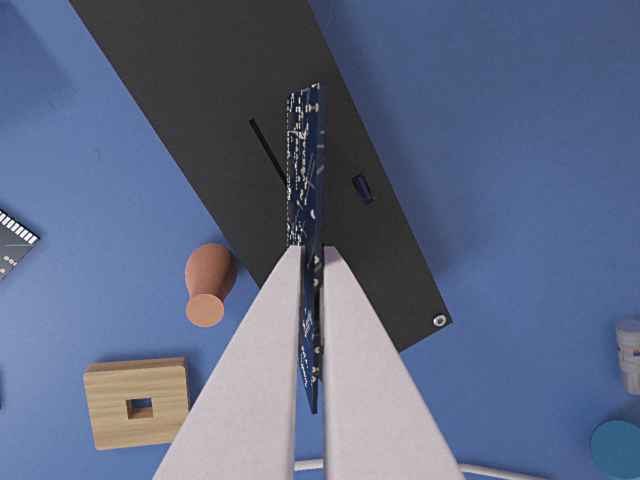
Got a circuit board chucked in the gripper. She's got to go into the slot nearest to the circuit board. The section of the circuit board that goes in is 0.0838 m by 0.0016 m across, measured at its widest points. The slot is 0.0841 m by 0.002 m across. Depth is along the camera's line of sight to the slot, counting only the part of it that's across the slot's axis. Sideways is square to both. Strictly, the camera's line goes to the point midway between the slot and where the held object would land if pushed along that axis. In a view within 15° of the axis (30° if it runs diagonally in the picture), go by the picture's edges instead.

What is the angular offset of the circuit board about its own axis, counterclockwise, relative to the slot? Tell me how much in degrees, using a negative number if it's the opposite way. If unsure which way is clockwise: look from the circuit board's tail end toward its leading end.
-29
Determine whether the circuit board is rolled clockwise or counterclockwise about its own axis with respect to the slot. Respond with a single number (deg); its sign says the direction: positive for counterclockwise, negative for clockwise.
-29
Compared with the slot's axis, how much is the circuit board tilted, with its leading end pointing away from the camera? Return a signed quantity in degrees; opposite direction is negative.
0
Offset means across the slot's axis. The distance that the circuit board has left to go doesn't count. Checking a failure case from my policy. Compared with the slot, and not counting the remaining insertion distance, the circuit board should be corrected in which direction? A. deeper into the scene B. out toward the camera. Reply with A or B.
A
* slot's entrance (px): (308, 221)
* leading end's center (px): (289, 217)
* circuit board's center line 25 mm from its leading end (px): (299, 237)
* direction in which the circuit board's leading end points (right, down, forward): [-0.19, -0.31, 0.93]
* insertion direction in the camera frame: [-0.18, -0.31, 0.93]
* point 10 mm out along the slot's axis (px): (312, 228)
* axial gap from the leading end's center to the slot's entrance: 0.5 cm
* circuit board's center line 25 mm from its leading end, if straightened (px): (299, 237)
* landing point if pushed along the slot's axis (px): (288, 215)
